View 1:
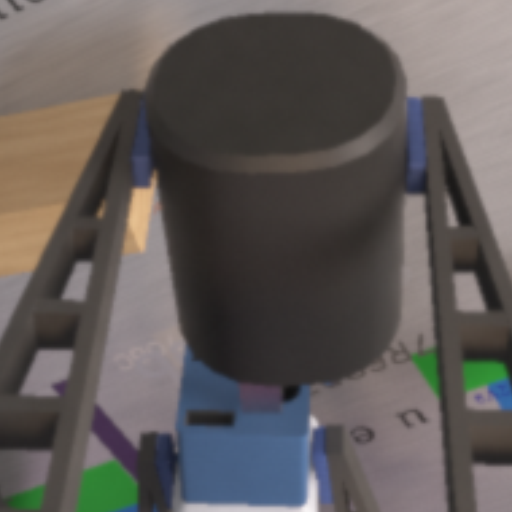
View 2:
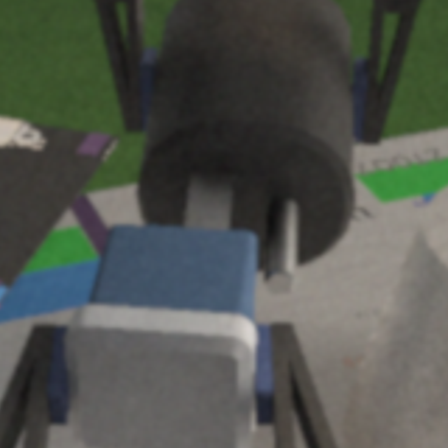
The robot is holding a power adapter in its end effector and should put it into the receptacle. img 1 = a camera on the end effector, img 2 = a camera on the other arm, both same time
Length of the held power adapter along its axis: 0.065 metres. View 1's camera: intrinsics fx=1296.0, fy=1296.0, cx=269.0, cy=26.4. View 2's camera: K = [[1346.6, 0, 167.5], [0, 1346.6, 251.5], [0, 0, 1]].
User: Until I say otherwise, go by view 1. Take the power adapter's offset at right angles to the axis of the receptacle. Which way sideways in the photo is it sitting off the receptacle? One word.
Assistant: right

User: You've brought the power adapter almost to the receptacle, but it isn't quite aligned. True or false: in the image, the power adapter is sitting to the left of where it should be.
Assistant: False

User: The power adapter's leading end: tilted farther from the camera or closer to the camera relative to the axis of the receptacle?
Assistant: Farther

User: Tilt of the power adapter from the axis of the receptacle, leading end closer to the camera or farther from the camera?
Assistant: Farther

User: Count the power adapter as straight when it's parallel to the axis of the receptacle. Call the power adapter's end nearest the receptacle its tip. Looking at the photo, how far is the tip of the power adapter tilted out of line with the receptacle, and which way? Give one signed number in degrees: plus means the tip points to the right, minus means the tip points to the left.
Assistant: 3°
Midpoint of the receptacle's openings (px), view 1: [245, 386]
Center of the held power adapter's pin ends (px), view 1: [294, 375]
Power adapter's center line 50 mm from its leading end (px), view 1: [279, 160]
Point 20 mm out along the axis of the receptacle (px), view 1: [242, 301]
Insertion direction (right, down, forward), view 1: [0.01, 0.81, 0.59]
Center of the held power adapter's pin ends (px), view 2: [239, 281]
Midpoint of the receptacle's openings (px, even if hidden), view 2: [182, 280]
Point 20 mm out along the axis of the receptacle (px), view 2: [198, 203]
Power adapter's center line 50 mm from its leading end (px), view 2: [252, 89]
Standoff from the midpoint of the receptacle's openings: 1.9 mm
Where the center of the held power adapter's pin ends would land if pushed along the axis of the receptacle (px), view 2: [237, 289]
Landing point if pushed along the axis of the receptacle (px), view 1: [294, 382]
